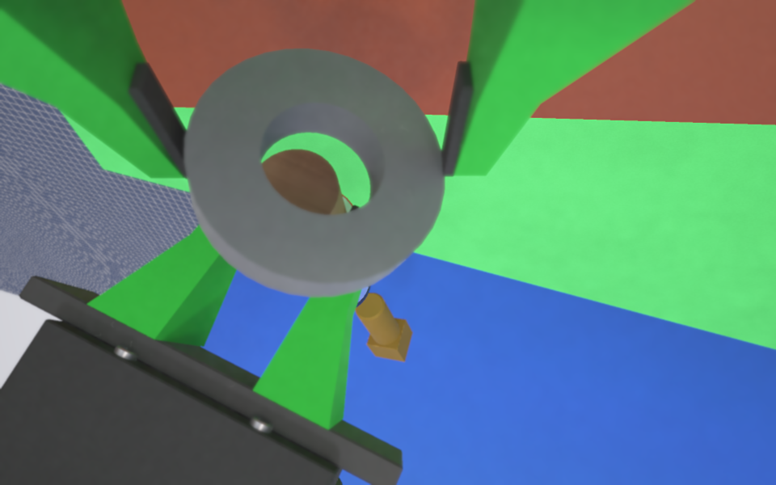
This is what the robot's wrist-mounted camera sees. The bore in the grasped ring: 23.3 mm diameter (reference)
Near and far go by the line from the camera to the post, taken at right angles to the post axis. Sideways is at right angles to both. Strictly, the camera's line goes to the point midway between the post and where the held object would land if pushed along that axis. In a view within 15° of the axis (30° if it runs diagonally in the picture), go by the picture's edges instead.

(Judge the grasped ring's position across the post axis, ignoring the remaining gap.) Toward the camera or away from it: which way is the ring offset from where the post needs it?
Toward

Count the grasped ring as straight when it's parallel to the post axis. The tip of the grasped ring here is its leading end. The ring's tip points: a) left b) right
a

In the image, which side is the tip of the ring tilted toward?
Left

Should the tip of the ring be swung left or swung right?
It should be swung right.

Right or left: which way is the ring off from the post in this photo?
It's off to the right.
